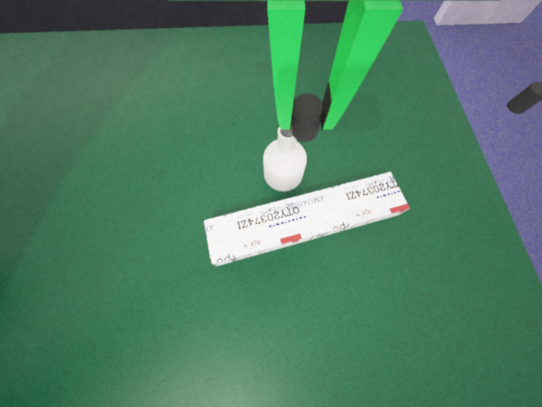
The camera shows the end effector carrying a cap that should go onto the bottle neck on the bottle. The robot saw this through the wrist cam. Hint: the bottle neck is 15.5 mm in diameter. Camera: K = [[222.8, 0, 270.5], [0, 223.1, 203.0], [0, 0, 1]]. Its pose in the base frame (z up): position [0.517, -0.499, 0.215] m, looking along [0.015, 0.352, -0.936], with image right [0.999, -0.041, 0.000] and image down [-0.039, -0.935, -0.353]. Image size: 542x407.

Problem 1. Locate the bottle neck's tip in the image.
[287, 130]

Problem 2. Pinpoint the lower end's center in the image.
[305, 130]

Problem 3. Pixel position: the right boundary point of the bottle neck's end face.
[297, 132]

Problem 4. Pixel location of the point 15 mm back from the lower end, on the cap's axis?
[305, 118]

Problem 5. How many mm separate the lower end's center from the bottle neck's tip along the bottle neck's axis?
2.7 mm

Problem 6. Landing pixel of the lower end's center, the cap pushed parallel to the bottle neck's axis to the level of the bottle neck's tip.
[304, 132]

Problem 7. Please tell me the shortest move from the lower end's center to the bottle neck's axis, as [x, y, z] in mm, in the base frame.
[-13.1, 2.0, 0.0]

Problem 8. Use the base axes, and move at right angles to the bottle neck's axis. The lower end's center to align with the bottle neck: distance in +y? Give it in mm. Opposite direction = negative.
2.0

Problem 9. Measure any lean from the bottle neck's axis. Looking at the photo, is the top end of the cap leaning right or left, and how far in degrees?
Left, 5°

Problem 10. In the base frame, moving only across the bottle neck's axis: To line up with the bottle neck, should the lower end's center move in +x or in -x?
-x

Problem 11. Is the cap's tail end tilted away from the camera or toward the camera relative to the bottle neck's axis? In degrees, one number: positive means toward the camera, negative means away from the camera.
8

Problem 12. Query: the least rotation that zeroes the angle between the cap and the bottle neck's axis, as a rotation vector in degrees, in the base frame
[-7, 7, 0]

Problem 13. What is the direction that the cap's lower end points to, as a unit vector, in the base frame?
[0.12, 0.11, -0.99]
